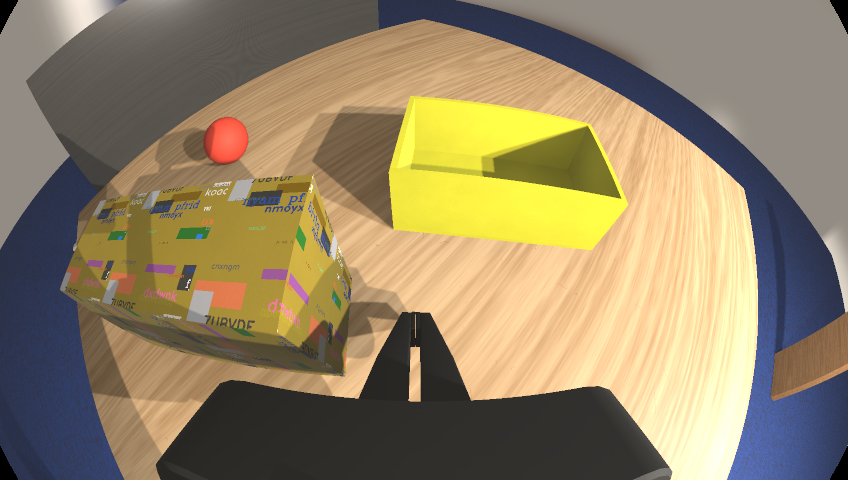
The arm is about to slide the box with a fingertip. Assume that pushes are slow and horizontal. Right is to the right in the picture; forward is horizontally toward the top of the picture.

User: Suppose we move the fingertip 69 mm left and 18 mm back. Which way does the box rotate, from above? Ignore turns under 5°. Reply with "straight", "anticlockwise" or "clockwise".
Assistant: clockwise

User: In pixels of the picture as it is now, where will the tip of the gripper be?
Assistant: [291, 344]

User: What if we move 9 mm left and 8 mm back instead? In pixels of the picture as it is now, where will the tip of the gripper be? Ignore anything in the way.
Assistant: [399, 334]

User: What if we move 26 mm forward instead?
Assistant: [416, 278]

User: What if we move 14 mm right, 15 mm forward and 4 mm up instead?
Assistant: [441, 293]

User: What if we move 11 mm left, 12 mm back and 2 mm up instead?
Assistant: [394, 341]
